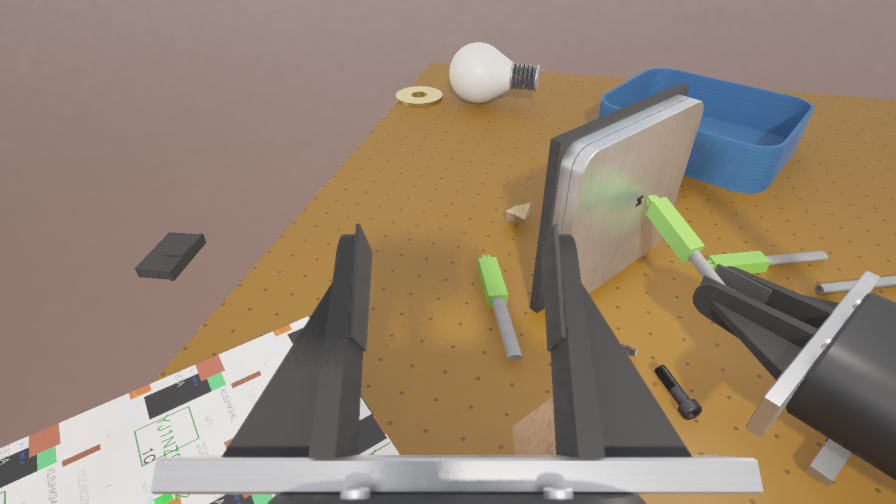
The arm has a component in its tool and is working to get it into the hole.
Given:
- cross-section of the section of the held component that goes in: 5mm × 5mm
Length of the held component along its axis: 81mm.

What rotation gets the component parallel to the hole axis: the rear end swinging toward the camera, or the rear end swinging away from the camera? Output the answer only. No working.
away
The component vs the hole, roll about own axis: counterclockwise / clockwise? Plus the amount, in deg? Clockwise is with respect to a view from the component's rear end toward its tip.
Can't tell exactly from this view: probably between 35° clockwise and 13° counterclockwise. I'd look again from closer, or from another side.
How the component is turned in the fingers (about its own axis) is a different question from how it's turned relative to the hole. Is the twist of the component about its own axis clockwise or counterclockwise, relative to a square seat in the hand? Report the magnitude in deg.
Hard to tell from this view: probably between 7° clockwise and 40° counterclockwise. A closer look or another angle would help.
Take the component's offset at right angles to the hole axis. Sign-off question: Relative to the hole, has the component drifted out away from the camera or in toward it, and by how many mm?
Out away from the camera, 4.1 mm
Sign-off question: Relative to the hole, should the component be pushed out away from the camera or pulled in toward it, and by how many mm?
In toward the camera, 4.1 mm
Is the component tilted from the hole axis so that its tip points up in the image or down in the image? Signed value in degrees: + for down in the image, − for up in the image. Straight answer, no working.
-24
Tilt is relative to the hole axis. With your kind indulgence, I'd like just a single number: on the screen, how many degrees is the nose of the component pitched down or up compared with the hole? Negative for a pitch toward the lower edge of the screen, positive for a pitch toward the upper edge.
+24°
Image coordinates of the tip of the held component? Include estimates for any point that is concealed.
(649, 197)
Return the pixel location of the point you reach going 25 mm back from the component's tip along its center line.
(676, 231)
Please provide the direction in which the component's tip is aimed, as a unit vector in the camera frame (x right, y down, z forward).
[-0.32, -0.76, 0.57]
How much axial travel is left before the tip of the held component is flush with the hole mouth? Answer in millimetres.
2.1 mm
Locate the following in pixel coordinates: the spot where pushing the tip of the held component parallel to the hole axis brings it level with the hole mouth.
(645, 195)
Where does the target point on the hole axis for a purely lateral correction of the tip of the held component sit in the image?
(642, 202)
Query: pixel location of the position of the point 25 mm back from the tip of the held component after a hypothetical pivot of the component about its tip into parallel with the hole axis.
(693, 217)
